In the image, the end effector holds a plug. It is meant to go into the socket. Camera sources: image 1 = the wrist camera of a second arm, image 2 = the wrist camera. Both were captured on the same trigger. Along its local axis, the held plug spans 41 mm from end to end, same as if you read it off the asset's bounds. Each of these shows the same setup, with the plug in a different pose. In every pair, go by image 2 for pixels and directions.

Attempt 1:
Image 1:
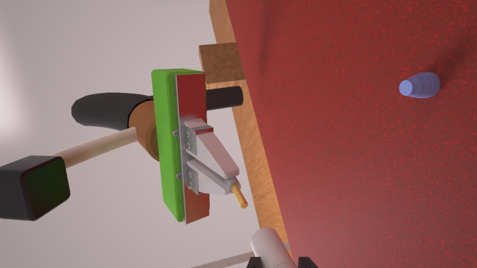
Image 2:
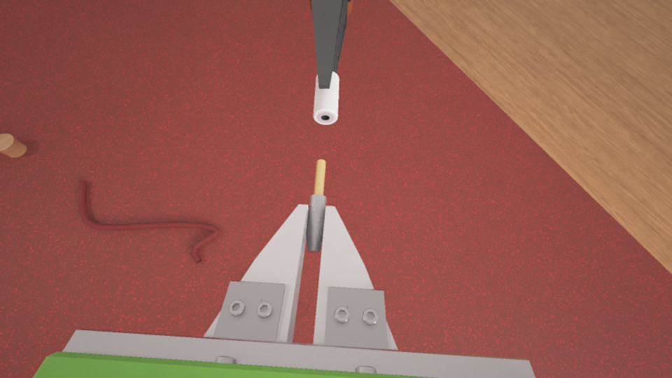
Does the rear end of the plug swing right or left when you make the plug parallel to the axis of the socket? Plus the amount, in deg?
Right, 1 degree
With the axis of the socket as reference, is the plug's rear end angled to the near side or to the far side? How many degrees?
Near side, 2 degrees
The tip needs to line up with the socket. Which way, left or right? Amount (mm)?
Right, 0.6 mm
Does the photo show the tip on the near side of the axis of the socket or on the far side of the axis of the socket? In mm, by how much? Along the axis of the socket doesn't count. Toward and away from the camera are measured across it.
Near side, 1.7 mm

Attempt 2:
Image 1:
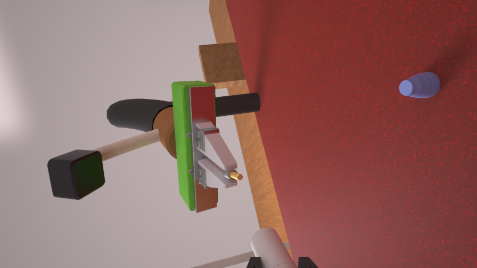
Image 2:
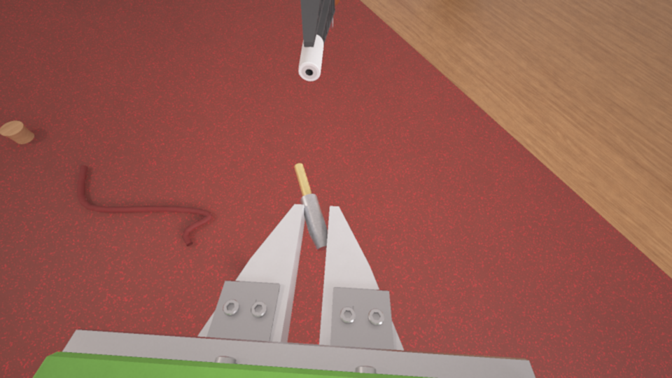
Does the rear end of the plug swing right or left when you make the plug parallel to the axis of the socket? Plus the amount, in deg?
Left, 19 degrees
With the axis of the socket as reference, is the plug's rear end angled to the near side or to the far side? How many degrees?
Near side, 6 degrees
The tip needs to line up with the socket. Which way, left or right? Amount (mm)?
Left, 0.9 mm
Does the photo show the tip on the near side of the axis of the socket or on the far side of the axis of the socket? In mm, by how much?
Far side, 3.9 mm
